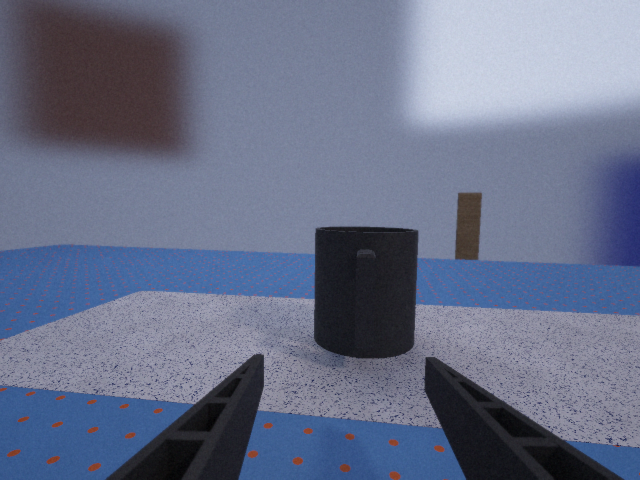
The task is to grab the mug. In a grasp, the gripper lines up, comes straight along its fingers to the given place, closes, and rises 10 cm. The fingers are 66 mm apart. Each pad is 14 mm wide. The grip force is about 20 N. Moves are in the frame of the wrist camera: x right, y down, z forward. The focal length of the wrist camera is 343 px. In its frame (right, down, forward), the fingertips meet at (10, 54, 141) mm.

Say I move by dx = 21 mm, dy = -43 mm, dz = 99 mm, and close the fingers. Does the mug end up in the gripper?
Yes
